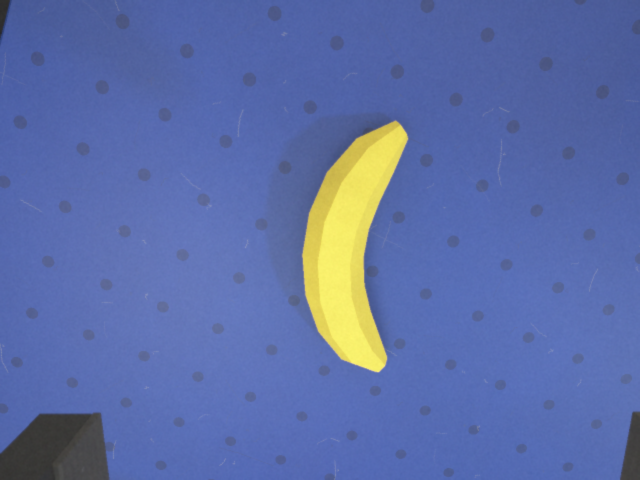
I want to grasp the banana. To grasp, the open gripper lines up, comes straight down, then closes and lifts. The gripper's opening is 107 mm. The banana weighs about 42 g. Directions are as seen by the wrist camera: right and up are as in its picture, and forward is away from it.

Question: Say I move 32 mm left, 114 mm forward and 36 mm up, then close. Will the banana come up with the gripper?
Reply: Yes.
